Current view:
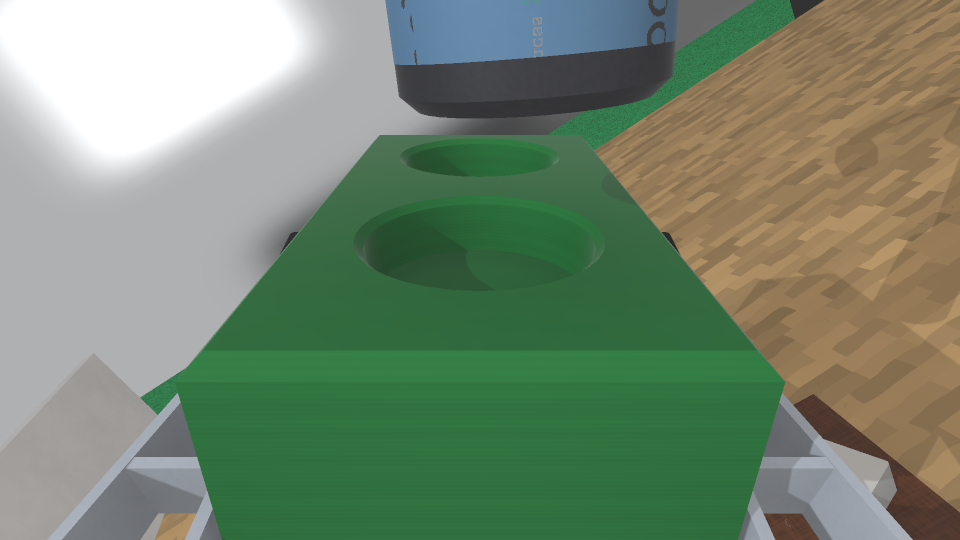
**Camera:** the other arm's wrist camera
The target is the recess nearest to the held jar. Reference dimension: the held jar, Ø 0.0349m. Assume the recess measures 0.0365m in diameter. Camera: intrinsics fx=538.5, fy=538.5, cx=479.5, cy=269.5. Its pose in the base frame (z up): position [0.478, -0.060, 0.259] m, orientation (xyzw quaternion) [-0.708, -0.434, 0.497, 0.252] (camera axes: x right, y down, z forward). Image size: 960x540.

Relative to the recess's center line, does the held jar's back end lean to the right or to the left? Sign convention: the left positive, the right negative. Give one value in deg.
5
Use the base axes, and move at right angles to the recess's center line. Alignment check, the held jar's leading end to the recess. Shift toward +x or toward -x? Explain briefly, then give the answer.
Move to the right ≈ -7.3 mm, along [0.17, 0.86, -0.49]
Move away from the viewer ≈ 5.0 mm, along [-0.98, 0.18, -0.02]
x: -7.3 × 0.17 + 5.0 × -0.98 = -6.1 mm
Answer: -x
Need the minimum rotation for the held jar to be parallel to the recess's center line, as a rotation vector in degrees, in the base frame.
[-4, 2, -1]
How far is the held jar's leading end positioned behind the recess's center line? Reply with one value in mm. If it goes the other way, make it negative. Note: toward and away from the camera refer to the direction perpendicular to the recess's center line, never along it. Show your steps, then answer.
Leading end at (532, 98), recess at (479, 233)
Gap along the axis ≈ 21.2 mm
Pushed straight in, it lands at (526, 246)
Its miss has a component of 12.5 px toward the viewer
Scale that way ≈ 2.47 px/mm
Offset = 12.5 / 2.47 = 5.1 mm
Answer: -5.1
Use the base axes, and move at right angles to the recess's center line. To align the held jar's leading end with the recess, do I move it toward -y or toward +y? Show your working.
Move to the right ≈ -7.3 mm, along [0.17, 0.86, -0.49]
Move away from the viewer ≈ 5.0 mm, along [-0.98, 0.18, -0.02]
y: -7.3 × 0.86 + 5.0 × 0.18 = -5.4 mm
Answer: -y
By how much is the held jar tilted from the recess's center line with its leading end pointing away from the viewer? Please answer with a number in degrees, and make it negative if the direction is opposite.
-1
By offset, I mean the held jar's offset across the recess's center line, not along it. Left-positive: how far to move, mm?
7.3 mm
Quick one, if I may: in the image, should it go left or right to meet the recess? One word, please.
left
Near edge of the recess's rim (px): (472, 286)
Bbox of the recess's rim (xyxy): [362, 198, 596, 285]
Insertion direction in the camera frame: [0.00, 0.90, 0.43]
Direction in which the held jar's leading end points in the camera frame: [0.08, 0.91, 0.40]
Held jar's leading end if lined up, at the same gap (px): (479, 93)
